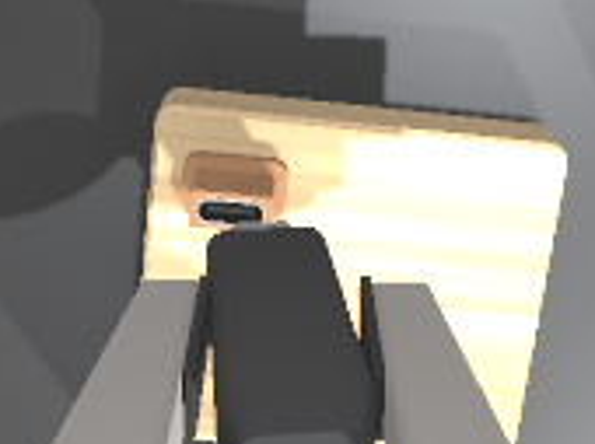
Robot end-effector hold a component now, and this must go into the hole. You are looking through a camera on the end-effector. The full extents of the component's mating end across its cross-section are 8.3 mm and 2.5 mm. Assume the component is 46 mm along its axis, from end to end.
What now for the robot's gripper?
Tilt the component's rear end 6 degrees left, pivoting on its tip. Turn it 5 degrees clockwise, as seen from its rear end. Shift the component 4.4 mm left. Then push it straight in.
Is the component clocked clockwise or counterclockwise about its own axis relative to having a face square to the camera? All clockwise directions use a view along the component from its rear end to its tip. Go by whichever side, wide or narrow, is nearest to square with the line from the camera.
clockwise
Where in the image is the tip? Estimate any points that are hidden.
(261, 229)
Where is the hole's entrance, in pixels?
(230, 212)
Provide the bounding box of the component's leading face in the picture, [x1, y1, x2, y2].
[230, 220, 292, 239]
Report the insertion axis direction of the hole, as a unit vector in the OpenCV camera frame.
[-0.01, -0.23, 0.97]
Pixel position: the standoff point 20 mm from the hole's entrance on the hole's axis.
(220, 285)
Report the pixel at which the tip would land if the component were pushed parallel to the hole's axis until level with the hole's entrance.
(262, 214)
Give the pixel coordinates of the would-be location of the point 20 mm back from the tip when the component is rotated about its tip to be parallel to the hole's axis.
(256, 308)
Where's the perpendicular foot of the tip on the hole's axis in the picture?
(228, 228)
